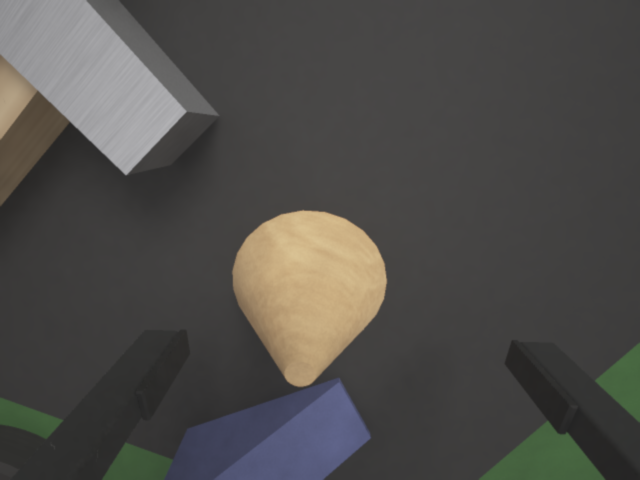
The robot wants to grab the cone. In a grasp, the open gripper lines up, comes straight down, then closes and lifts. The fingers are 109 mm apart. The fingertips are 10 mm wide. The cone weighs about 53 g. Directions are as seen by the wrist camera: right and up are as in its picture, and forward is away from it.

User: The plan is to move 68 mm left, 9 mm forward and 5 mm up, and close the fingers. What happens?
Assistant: A finger hits the cone on the way in.
